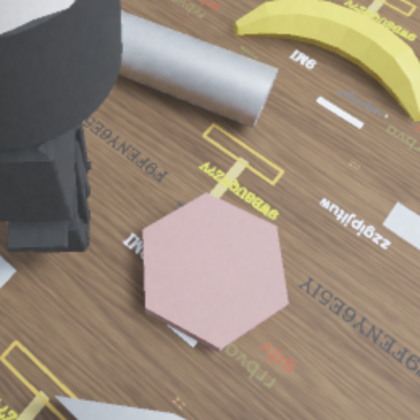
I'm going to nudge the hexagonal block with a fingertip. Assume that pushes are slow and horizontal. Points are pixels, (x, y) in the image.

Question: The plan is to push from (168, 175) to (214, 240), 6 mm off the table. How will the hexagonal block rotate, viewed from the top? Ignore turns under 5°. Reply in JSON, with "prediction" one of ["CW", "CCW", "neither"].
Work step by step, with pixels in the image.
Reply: In the image, it goes mostly down.
The center of mass is at (211, 268).
The push's line passes right of the center of mass.
Pushing down, right of the center of mass, turns it clockwise.
Answer: {"prediction": "CW"}
